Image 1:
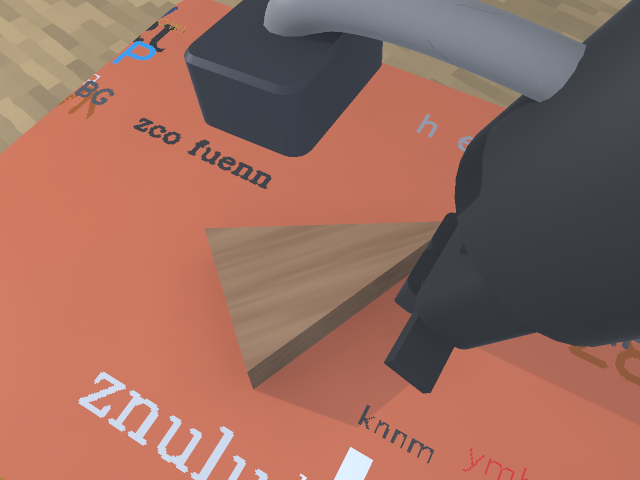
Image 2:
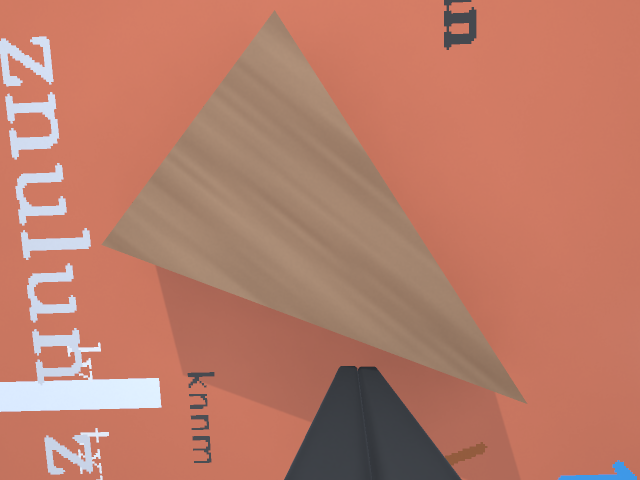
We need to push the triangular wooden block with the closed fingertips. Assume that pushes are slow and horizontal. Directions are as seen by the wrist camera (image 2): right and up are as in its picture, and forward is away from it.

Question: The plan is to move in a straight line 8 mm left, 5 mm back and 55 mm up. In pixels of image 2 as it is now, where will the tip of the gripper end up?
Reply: (330, 179)

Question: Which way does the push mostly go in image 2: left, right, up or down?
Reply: up

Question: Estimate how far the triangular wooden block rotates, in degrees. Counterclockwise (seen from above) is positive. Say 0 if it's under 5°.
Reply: 32

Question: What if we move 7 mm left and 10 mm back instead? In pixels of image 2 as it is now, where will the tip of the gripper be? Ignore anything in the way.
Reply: (334, 391)
